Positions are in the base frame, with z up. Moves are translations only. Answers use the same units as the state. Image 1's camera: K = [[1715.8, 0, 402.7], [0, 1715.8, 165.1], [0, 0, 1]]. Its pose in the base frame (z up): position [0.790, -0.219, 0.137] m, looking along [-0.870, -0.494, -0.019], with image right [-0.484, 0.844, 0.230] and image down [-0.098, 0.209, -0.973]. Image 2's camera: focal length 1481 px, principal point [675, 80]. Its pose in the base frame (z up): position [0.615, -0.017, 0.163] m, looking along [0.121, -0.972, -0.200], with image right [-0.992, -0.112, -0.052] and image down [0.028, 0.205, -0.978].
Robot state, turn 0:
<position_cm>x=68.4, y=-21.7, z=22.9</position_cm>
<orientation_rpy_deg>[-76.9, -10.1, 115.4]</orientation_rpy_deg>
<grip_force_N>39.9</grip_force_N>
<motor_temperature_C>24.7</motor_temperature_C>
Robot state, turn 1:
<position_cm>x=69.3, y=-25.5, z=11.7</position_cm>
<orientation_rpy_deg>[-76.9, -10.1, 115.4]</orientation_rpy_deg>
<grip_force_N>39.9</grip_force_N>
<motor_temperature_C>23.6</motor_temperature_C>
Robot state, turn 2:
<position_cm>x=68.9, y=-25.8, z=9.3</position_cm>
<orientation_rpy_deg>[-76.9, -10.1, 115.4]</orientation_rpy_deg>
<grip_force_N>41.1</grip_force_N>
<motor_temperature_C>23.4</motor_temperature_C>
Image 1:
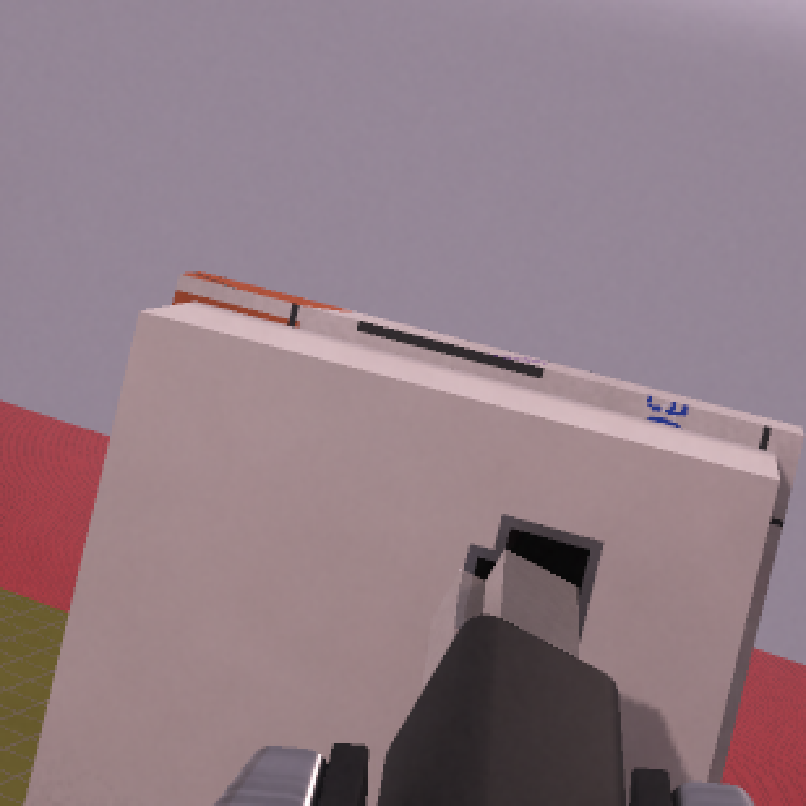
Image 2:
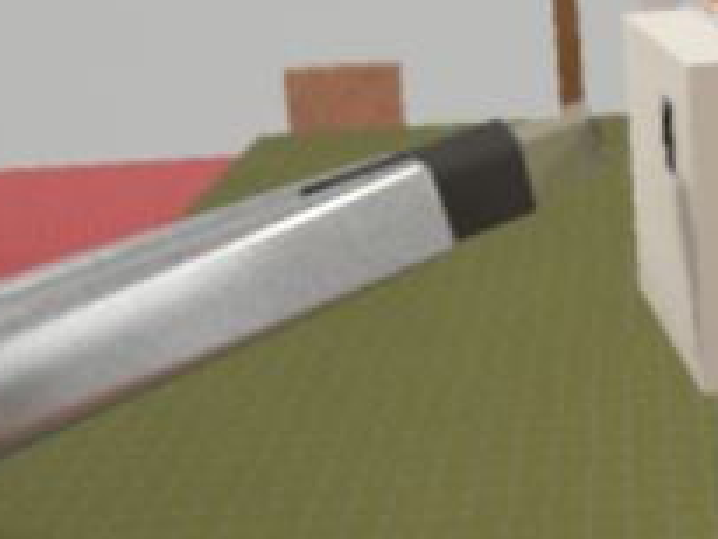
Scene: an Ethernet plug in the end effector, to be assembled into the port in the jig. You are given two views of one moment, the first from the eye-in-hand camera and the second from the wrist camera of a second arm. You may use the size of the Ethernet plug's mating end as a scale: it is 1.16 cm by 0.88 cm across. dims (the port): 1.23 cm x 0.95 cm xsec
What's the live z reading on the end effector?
9.3 cm
